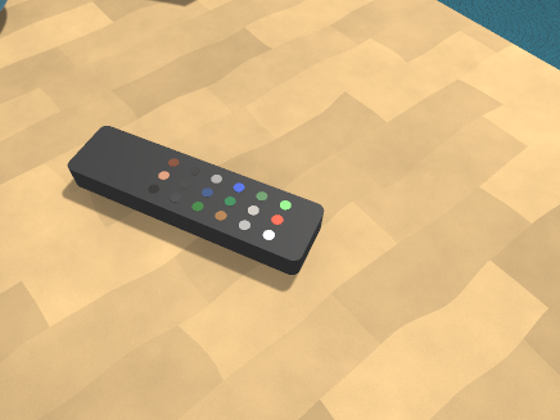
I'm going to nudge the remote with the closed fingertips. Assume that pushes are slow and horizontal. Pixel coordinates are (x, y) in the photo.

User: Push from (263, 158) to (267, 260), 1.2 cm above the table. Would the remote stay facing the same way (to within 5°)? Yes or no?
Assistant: No
